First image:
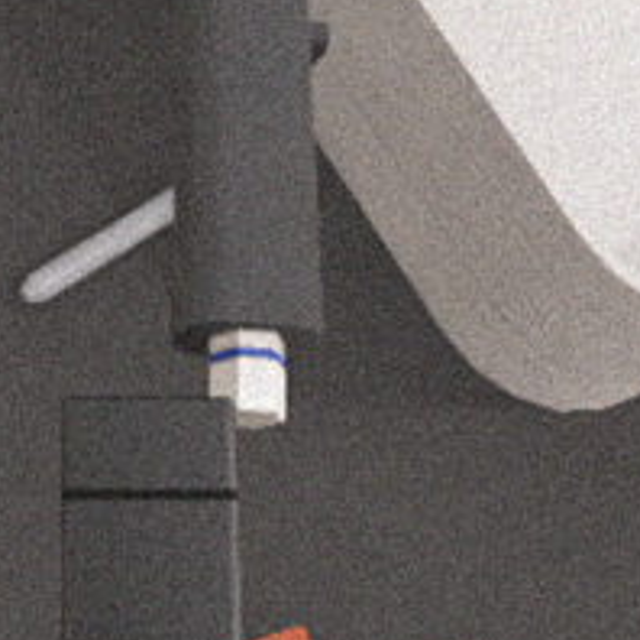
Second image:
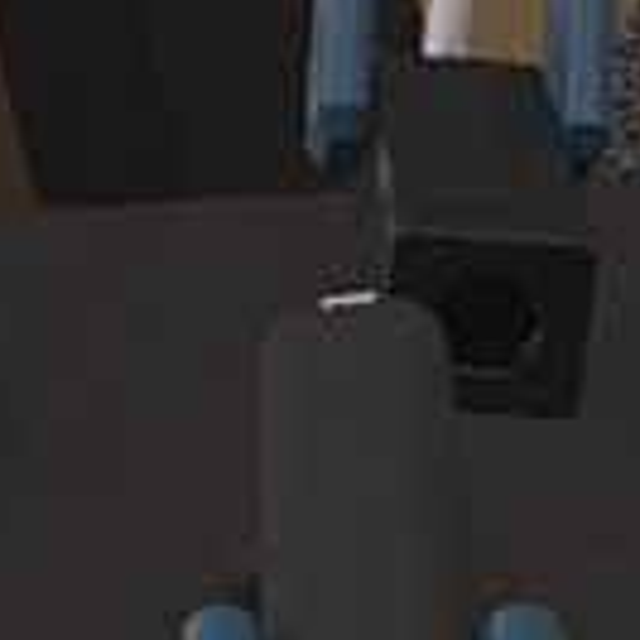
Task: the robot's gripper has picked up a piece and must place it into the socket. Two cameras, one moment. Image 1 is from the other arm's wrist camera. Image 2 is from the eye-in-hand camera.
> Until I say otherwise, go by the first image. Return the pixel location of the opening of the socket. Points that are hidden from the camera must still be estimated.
[145, 416]

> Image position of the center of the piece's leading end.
[248, 418]

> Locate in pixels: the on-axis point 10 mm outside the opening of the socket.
[143, 300]

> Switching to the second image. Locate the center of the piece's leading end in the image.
[353, 334]

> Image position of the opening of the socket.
[484, 325]

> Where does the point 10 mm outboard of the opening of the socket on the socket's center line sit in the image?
[497, 387]

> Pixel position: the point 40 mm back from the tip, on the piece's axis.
[370, 628]

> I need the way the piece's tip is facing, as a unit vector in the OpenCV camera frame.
[0.02, -0.25, 0.97]

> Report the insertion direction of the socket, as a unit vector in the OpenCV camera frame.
[0.01, -0.25, 0.97]

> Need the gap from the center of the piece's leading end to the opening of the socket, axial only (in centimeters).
0.0 cm

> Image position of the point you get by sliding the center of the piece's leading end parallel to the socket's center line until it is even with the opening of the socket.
[353, 333]

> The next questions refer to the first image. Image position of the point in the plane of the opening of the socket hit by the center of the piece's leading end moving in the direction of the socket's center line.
[248, 420]

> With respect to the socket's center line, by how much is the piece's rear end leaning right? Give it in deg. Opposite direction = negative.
1

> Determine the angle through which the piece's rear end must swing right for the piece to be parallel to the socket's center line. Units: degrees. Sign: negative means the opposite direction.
-1

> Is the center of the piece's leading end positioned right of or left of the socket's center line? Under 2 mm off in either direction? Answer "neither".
Right

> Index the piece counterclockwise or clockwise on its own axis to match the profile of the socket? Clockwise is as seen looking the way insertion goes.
Clockwise

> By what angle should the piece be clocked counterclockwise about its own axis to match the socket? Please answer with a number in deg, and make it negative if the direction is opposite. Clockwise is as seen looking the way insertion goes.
-13

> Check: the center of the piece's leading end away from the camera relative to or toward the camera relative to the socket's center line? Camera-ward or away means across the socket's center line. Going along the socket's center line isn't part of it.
Away

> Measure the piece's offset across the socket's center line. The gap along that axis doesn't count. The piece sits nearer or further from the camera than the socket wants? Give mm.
Further, 2 mm.
